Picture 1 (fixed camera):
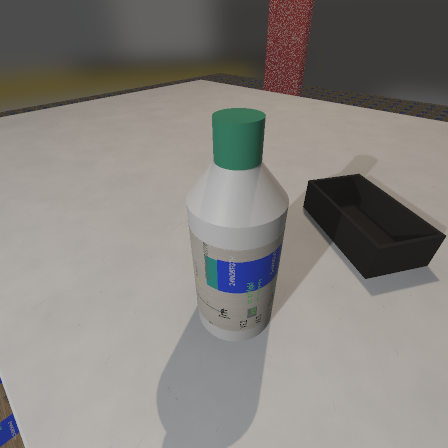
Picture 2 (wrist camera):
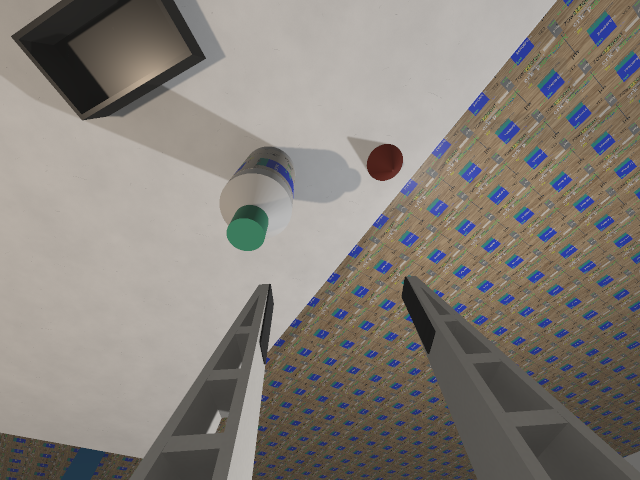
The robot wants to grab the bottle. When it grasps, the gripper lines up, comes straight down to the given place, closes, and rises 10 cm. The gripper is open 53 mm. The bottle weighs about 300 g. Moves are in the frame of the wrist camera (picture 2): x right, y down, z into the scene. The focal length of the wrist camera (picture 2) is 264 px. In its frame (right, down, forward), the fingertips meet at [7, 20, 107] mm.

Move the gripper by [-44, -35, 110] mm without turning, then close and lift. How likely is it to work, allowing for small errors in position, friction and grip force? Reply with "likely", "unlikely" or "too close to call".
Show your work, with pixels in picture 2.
Open fingertips: [243, 223] and [307, 220]
Their height above the table: 141 mm
Way in: a finger hits the bottle at [235, 230].
Answer: unlikely

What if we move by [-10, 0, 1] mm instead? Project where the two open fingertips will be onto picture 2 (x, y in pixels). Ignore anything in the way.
[247, 293] and [376, 286]

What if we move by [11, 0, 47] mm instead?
[306, 277] and [396, 272]
